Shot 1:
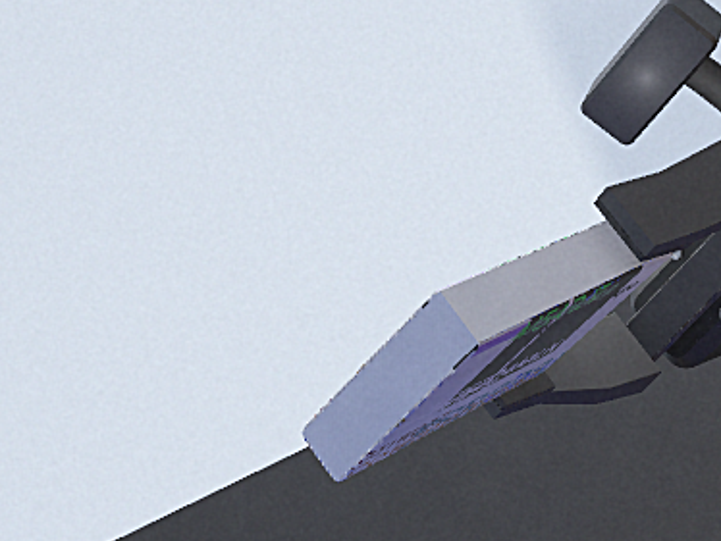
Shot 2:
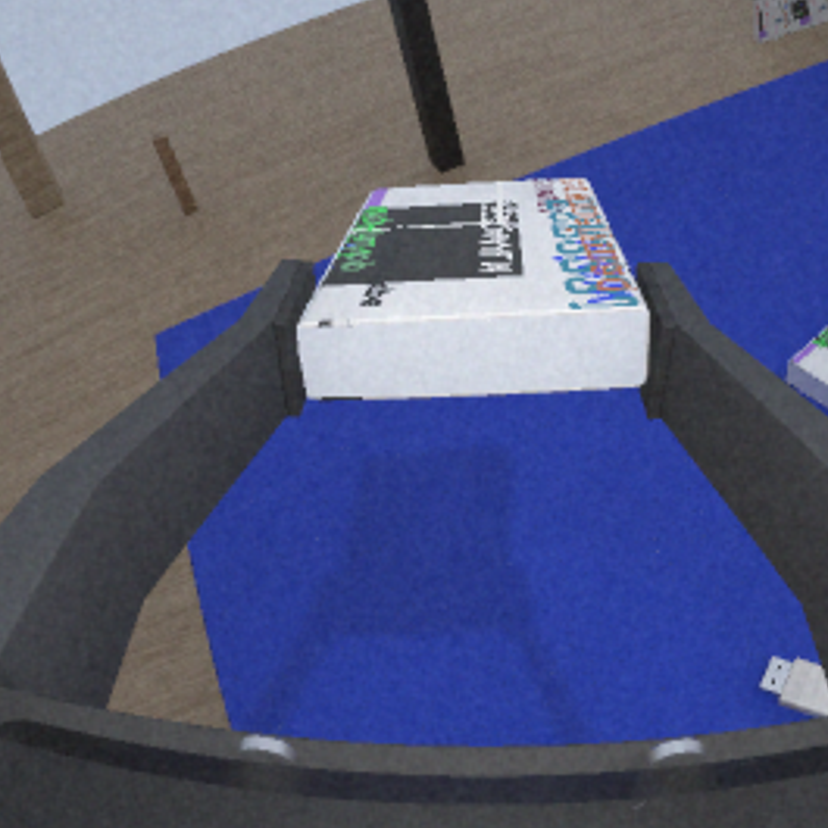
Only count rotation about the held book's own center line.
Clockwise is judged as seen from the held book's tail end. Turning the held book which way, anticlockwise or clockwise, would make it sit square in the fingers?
Clockwise
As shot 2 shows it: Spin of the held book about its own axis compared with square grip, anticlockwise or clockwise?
Anticlockwise
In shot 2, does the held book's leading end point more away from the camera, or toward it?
Away
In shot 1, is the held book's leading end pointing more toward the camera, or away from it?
Toward
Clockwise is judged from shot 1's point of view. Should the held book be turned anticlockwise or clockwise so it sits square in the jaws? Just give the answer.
Anticlockwise
